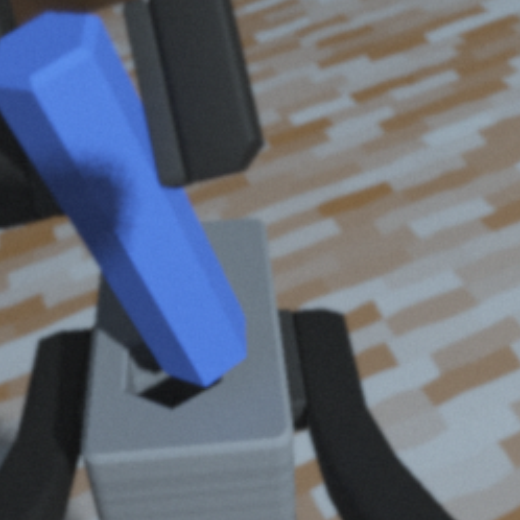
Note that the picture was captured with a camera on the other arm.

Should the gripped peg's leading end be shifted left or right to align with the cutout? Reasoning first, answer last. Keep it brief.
Tip at [207, 348], cutout at [171, 362]
Gap along the axis ≈ 2.0 mm
Pushed straight in, it lands at [209, 360]
Its miss has a component of 37.3 px right
Scale that way ≈ 8.89 px/mm
Offset = 37.3 / 8.89 = 4.2 mm
Answer: Left
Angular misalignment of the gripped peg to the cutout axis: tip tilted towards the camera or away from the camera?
Away
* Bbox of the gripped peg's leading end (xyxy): [174, 316, 241, 381]
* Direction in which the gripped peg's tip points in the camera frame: [0.29, 0.73, 0.62]
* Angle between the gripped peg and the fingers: 48°
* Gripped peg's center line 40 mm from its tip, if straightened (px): [171, 29]
